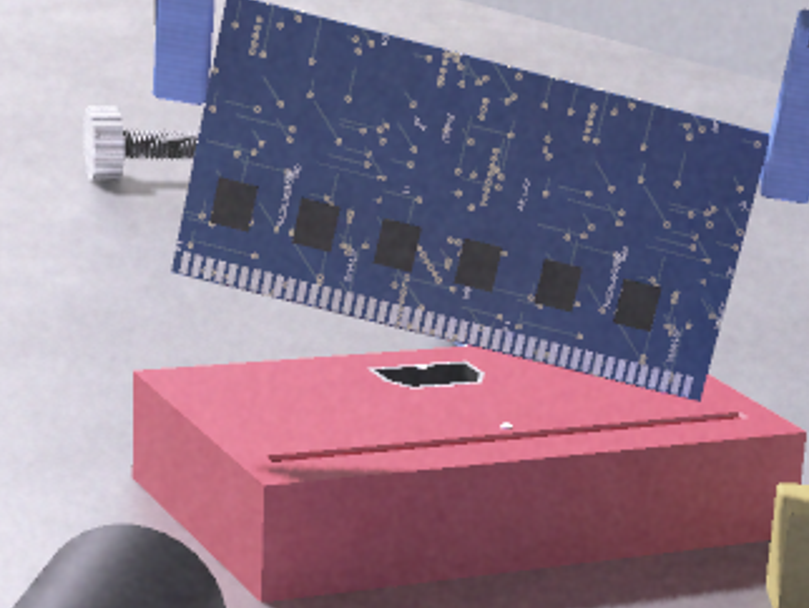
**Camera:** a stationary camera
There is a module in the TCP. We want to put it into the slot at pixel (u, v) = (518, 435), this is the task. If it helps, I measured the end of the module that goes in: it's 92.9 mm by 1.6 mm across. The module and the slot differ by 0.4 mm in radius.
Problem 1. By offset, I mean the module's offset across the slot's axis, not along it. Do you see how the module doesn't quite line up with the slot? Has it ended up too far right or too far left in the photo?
It's ended up too far left.

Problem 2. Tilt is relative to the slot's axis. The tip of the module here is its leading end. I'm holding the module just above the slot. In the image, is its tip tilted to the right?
No

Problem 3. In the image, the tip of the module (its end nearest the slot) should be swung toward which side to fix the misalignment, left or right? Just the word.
right

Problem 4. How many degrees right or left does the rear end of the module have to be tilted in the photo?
10° left.

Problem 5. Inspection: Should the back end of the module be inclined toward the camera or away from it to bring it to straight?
The back end should be inclined 6° toward the camera.

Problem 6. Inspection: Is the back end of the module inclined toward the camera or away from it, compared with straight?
The back end is inclined 6° away from the camera.

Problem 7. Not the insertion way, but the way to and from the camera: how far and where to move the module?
7.1 mm farther from the camera
